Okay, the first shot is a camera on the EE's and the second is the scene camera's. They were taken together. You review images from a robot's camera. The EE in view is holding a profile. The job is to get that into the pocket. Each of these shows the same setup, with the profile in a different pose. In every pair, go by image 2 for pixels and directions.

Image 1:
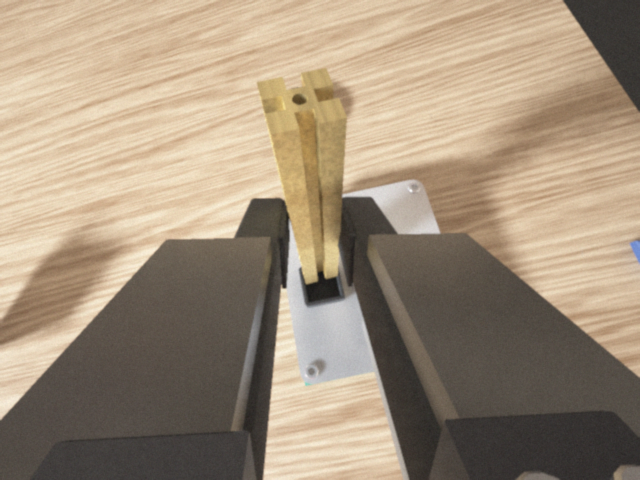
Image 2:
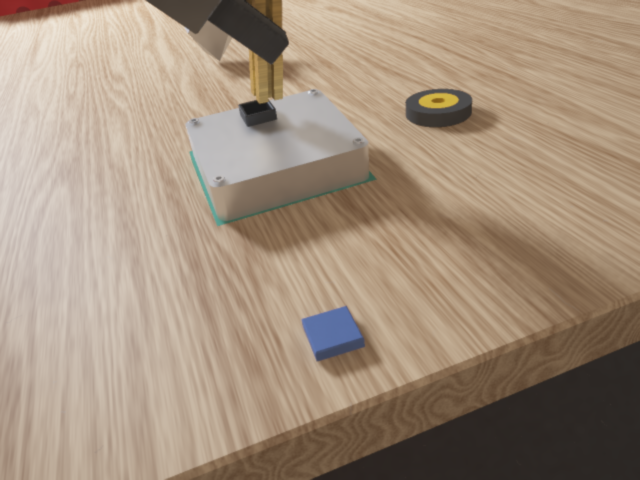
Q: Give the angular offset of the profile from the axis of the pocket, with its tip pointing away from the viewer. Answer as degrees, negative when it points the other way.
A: 3
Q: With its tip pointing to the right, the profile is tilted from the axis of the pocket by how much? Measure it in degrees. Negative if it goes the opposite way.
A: -7
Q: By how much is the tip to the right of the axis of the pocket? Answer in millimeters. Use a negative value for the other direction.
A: 7
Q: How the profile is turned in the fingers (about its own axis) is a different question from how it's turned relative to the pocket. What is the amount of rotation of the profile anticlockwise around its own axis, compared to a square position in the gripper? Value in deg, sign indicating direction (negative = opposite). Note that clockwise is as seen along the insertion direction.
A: 12
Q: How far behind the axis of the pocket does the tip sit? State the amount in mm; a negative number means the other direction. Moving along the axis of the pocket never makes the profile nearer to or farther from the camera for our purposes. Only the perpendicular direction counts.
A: 1
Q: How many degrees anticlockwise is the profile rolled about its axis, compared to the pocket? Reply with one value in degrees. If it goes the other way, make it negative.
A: 4

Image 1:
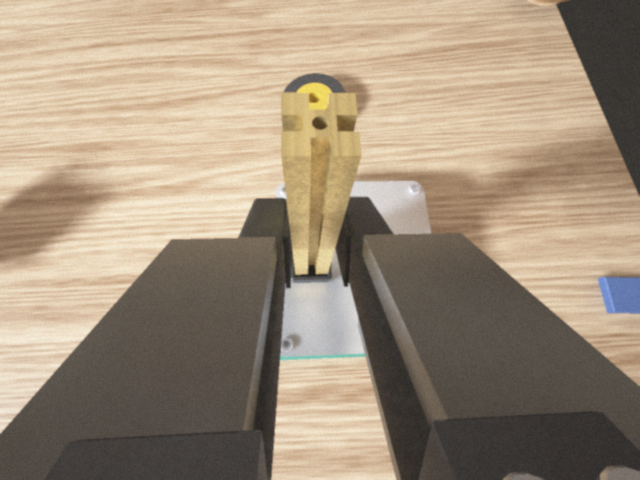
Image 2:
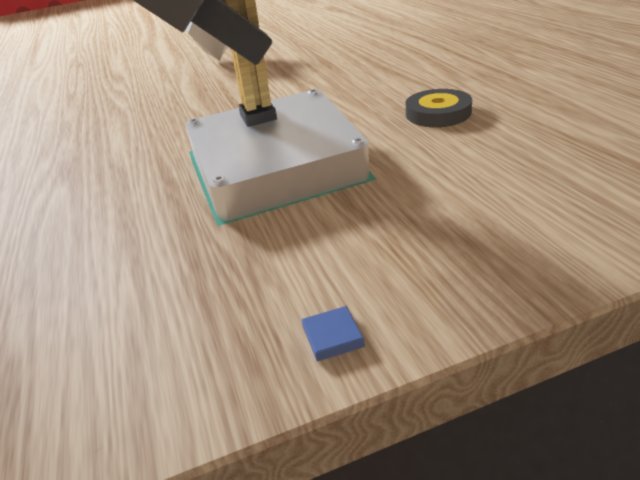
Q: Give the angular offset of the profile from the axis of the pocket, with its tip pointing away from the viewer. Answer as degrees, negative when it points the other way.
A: 0
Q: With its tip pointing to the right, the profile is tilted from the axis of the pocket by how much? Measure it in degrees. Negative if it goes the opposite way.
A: 0
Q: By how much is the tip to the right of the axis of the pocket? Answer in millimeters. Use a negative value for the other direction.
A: 0
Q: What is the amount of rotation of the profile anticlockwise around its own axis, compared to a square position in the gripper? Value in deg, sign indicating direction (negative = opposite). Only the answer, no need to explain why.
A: 0
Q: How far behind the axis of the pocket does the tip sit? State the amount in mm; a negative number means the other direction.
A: 0
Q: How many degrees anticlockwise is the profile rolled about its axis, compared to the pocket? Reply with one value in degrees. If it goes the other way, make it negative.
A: 0

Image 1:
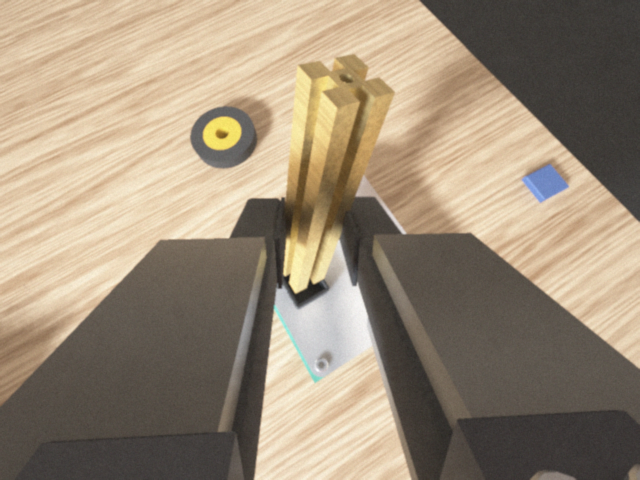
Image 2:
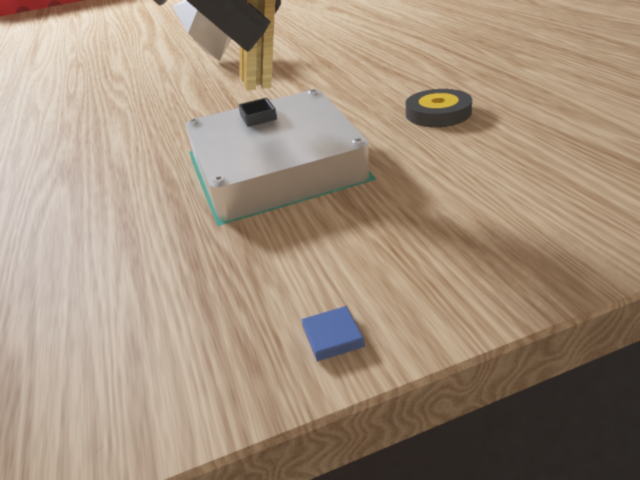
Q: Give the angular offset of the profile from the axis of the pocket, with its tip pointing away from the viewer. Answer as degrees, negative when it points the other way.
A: 10
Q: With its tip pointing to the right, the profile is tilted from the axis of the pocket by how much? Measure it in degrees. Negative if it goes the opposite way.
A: -9
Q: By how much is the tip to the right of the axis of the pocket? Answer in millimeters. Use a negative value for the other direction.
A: 2
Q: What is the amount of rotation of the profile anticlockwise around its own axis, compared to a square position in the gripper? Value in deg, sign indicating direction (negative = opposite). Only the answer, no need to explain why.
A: 30
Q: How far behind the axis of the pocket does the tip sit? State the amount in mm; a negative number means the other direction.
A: 1
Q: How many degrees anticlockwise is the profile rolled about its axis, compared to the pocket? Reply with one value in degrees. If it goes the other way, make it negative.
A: 0

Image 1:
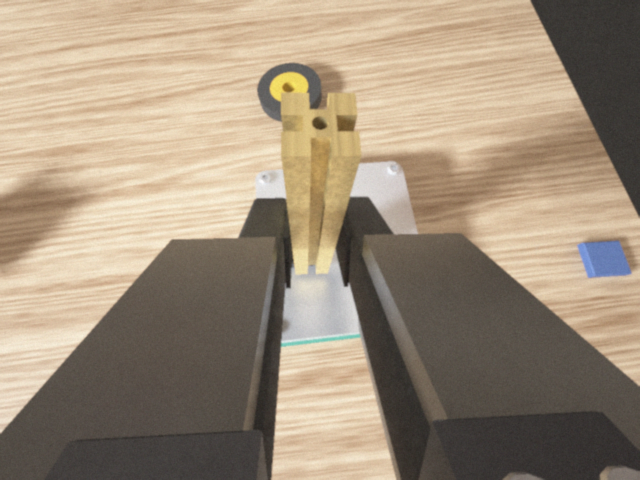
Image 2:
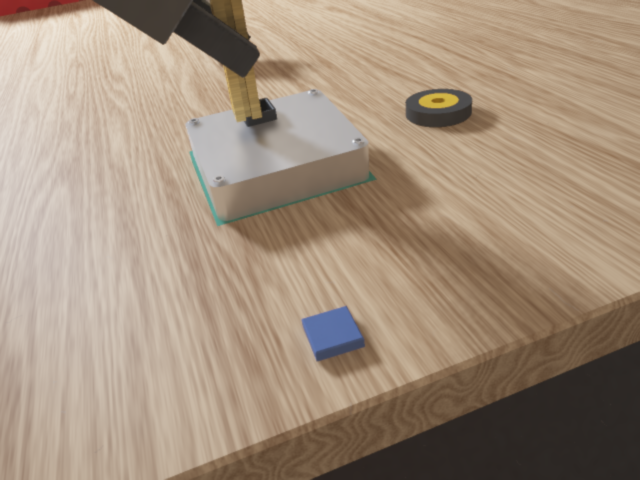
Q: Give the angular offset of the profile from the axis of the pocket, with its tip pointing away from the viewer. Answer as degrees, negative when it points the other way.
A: 0
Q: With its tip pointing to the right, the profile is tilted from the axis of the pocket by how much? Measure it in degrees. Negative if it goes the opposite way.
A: 0
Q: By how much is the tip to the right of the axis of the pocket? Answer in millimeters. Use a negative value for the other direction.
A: -6
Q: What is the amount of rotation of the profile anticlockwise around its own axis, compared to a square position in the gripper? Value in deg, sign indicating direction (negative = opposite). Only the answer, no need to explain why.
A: 0
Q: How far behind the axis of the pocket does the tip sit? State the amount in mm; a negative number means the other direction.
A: -9
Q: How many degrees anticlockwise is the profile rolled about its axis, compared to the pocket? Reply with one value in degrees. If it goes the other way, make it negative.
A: -4
